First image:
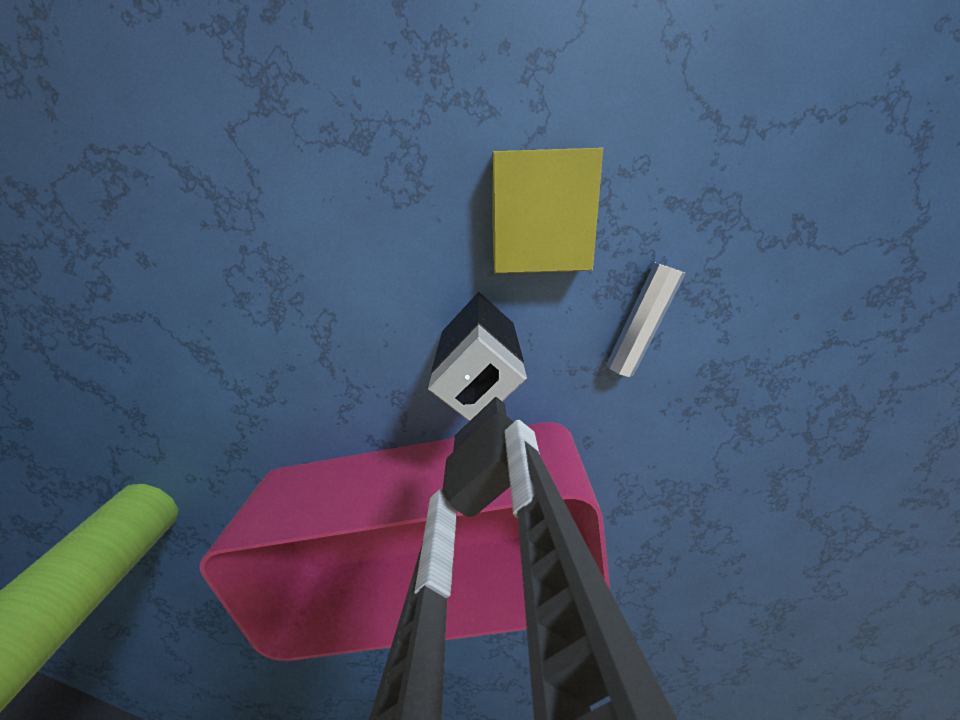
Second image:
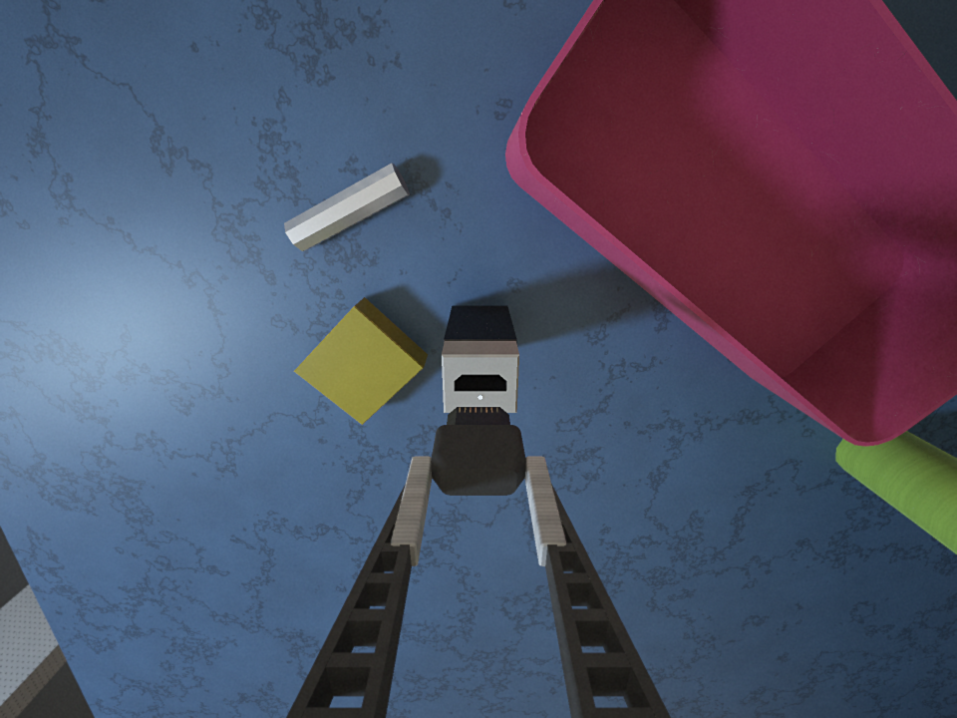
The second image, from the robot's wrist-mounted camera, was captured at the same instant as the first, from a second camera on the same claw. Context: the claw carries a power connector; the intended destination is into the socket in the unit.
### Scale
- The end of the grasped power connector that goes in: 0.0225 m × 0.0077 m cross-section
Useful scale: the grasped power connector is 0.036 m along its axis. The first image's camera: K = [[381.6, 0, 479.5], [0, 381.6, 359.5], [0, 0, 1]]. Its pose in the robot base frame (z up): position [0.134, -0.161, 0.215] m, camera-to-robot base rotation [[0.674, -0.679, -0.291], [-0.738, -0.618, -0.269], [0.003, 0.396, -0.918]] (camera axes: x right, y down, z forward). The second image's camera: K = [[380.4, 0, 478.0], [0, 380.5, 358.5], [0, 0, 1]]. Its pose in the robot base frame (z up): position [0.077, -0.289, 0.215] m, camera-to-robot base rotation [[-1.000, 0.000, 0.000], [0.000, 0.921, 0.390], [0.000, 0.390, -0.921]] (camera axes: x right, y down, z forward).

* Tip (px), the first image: [482, 421]
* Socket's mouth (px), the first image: [479, 386]
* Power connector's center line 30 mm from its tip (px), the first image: [483, 476]
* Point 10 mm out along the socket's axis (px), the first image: [479, 397]
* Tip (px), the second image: [478, 415]
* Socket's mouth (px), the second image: [480, 383]
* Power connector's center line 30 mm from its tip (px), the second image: [478, 468]
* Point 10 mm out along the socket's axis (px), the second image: [480, 393]
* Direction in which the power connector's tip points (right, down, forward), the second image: [0.00, -0.39, 0.92]
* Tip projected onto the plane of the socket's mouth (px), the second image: [478, 381]
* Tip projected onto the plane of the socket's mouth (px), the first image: [481, 386]
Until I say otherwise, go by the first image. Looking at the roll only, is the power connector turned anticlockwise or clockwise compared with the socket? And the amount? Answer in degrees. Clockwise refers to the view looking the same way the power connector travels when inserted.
0°
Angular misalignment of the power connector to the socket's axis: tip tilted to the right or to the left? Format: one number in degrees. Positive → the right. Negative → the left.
0
